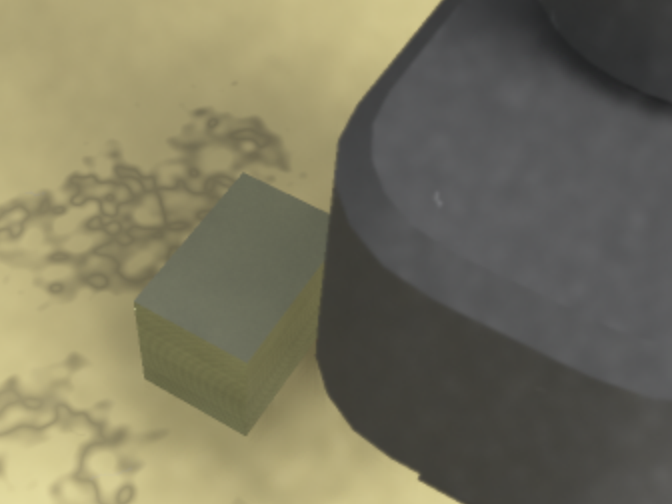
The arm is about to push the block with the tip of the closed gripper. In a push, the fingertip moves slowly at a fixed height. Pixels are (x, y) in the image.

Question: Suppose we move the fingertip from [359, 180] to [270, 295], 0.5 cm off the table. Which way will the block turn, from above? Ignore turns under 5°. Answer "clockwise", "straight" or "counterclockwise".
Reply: straight
